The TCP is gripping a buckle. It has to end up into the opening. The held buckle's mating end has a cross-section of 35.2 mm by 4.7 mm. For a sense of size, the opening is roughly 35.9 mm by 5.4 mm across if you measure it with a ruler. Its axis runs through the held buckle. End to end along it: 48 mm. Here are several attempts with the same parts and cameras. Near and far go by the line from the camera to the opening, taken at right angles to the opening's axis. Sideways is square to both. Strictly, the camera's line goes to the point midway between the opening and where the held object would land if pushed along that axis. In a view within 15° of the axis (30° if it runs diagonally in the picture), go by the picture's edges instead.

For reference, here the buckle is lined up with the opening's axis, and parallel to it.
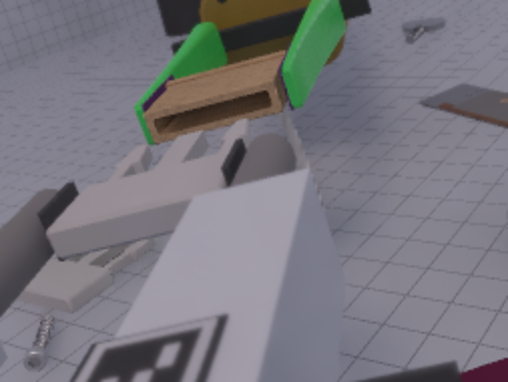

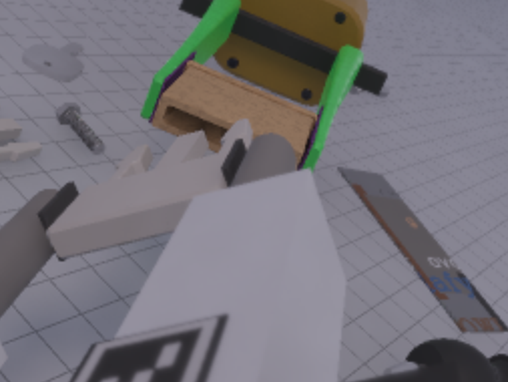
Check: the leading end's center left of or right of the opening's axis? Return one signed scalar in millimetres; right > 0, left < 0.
-8

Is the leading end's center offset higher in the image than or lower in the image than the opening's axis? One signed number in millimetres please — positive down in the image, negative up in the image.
-1

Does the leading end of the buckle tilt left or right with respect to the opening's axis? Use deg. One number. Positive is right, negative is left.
-0.4

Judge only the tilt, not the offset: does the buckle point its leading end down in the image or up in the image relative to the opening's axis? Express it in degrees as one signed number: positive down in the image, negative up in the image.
-0.4

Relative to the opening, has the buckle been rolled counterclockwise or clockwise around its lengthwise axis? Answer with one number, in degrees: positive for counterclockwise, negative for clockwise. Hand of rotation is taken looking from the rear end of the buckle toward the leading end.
39.3

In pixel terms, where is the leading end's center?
x=194, y=140

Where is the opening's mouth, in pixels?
x=227, y=139

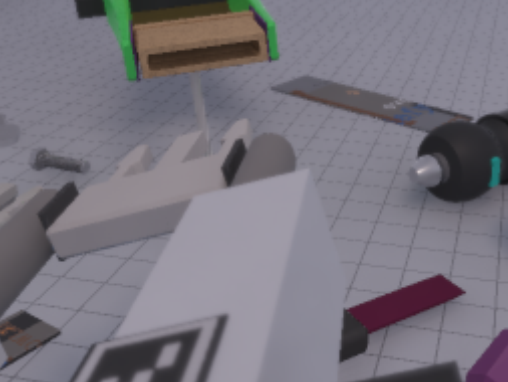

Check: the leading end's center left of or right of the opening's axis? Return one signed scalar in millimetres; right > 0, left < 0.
-11

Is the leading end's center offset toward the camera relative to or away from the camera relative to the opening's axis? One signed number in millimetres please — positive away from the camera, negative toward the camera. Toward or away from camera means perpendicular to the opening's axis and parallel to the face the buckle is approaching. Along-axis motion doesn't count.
8

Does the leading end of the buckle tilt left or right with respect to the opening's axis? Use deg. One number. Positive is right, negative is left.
18.5

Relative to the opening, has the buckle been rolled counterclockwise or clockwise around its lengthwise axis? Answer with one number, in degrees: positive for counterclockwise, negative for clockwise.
11.6

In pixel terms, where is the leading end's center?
x=194, y=140

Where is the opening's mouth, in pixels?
x=204, y=55

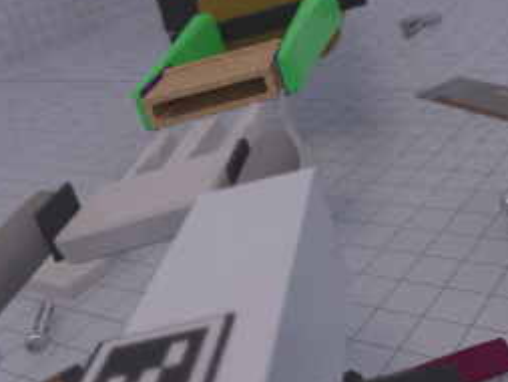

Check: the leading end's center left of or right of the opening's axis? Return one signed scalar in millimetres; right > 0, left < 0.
7

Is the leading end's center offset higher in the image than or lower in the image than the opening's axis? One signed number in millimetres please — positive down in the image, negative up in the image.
-2

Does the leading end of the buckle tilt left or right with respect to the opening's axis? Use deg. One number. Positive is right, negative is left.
7.8

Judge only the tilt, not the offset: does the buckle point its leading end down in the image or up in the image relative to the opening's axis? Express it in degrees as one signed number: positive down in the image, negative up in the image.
-8.1

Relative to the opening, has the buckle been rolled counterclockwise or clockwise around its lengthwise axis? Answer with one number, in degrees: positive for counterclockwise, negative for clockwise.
6.3

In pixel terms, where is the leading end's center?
x=212, y=125

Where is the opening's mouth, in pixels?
x=209, y=98

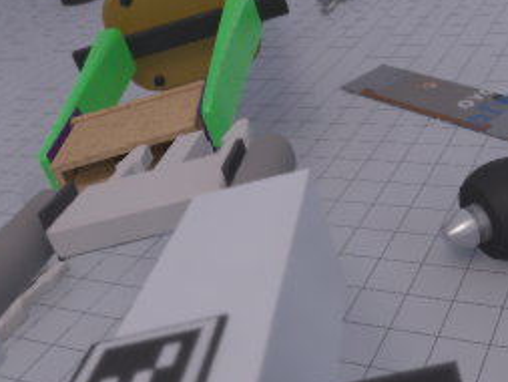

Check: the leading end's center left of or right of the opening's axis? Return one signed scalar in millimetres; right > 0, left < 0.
15

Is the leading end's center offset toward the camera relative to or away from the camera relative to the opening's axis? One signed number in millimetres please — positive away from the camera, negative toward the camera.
-13

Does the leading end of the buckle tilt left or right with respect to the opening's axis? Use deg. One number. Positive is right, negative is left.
8.6

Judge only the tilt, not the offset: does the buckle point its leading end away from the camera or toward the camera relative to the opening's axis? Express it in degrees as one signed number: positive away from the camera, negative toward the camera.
1.9

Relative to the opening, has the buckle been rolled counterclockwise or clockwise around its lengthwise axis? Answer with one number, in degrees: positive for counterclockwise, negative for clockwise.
0.0

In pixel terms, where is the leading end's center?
x=194, y=140

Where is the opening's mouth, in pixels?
x=127, y=162

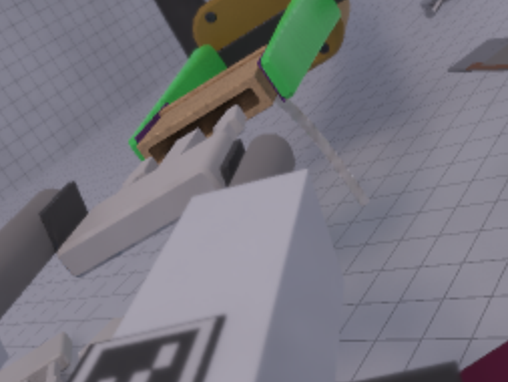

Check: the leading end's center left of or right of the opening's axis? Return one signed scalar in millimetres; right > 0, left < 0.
0

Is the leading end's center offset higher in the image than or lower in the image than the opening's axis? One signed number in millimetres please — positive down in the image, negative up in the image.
0

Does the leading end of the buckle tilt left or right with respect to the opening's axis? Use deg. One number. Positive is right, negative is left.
-0.2

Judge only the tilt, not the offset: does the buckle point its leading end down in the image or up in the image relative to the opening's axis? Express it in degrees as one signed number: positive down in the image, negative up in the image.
0.1

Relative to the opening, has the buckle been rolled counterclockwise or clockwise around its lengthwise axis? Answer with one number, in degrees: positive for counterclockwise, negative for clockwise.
0.0

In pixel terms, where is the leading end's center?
x=193, y=140

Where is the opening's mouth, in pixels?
x=203, y=126

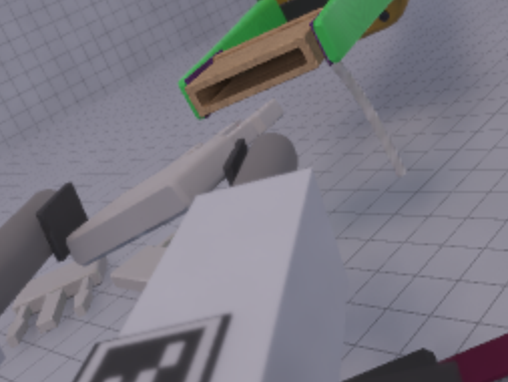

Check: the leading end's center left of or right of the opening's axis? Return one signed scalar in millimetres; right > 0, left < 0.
4

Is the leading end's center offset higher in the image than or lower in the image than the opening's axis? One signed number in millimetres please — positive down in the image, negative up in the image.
6

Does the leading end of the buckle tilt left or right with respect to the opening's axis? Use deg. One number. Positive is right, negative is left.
11.7

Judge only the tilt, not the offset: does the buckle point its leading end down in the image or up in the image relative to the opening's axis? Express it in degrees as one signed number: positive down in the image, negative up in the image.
-3.5

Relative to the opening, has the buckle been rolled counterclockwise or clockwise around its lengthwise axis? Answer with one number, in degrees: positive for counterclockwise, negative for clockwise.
9.1

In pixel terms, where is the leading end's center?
x=237, y=130

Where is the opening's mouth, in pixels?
x=249, y=78

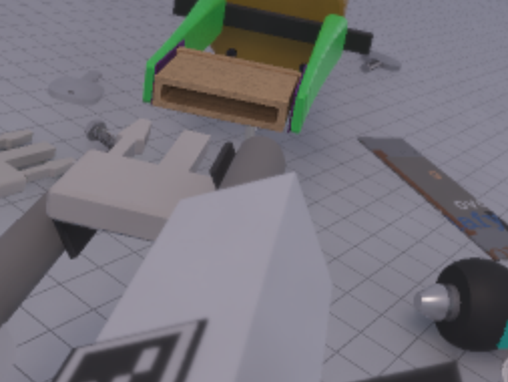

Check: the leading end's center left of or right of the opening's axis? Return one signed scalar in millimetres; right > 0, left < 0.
0

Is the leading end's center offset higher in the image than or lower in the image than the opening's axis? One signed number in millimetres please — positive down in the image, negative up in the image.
0

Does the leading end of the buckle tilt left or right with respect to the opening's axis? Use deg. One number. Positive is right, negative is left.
0.0

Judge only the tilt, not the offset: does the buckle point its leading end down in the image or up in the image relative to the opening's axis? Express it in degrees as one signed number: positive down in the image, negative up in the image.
0.0

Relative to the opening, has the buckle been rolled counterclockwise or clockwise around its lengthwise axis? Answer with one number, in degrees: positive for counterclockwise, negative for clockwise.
-1.9

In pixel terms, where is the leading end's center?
x=196, y=139

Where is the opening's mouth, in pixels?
x=219, y=104
